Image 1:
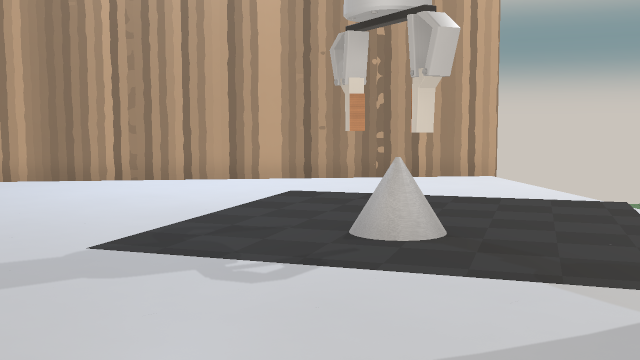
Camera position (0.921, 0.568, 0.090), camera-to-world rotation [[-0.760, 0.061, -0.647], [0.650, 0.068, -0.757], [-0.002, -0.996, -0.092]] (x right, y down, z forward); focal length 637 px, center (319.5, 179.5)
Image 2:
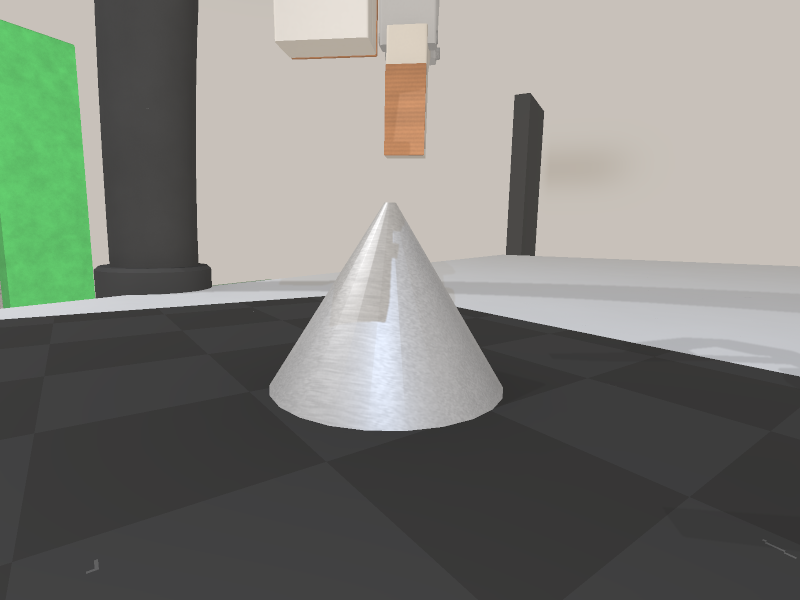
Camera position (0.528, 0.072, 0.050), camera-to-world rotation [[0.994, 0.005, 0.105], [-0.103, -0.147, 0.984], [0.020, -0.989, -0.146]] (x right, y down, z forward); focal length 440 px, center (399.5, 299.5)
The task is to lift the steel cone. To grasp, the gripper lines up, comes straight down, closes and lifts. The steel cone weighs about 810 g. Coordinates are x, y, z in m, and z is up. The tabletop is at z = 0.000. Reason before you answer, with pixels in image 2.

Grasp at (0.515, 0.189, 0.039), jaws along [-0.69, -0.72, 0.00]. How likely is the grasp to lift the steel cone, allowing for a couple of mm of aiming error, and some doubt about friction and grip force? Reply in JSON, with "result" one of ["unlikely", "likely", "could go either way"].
Open fingertips: (96, 293) and (409, 268)
Their height above the table: 0.039 m
Way in: a finger hits the steel cone at (403, 233).
Answer: {"result": "unlikely"}
